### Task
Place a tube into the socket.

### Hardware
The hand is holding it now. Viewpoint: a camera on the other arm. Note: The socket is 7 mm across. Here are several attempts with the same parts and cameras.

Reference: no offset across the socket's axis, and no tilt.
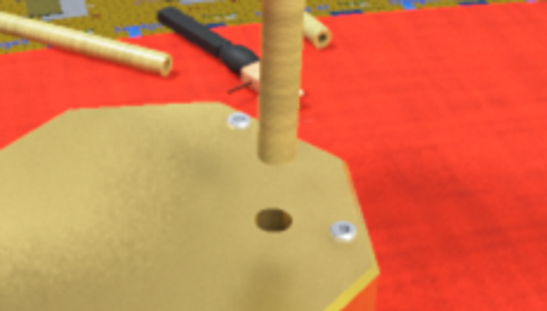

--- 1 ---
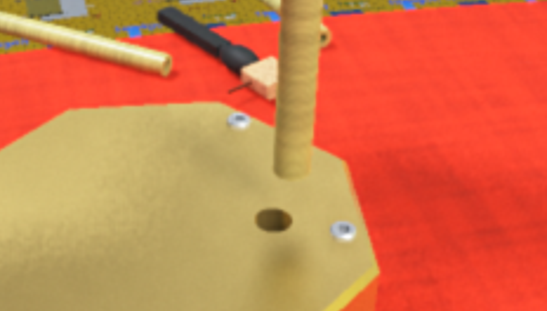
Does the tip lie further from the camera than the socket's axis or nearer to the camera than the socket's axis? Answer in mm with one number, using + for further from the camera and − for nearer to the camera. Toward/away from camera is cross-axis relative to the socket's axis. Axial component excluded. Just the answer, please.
2.5
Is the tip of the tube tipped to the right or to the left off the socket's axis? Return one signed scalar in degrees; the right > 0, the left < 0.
0
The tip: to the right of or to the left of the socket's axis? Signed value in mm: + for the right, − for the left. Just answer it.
2.8
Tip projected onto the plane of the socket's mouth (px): [289, 212]
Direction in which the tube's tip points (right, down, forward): [-0.04, 0.74, 0.67]

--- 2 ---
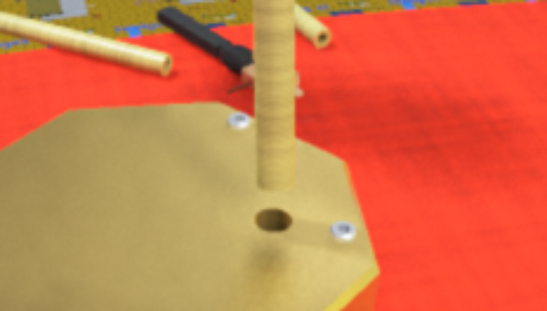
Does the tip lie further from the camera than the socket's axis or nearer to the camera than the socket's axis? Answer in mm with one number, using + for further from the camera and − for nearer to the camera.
-0.1
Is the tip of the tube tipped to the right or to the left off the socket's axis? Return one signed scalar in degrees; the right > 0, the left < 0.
3
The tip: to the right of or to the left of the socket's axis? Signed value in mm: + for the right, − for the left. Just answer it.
0.0
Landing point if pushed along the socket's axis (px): [273, 220]
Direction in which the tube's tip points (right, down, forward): [0.01, 0.86, 0.50]

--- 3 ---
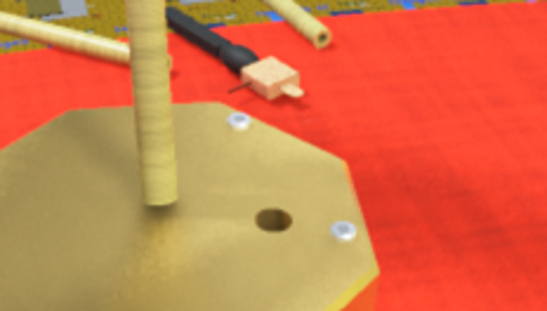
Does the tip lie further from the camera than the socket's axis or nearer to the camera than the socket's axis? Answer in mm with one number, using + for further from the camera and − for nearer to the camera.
5.1
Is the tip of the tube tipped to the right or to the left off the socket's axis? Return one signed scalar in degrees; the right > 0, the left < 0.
3
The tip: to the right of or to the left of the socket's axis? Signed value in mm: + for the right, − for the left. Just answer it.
-21.0
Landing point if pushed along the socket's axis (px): [159, 203]
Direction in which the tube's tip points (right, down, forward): [0.03, 0.91, 0.42]

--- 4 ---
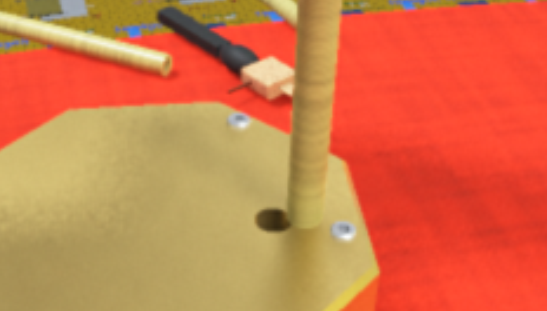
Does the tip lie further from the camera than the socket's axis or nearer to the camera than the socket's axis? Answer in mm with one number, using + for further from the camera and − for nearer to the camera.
1.4
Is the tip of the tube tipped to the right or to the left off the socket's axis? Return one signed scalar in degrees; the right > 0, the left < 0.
0
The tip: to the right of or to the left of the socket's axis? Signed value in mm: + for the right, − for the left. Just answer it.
5.7
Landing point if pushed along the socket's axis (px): [304, 217]
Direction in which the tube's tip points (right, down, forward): [-0.03, 0.68, 0.73]
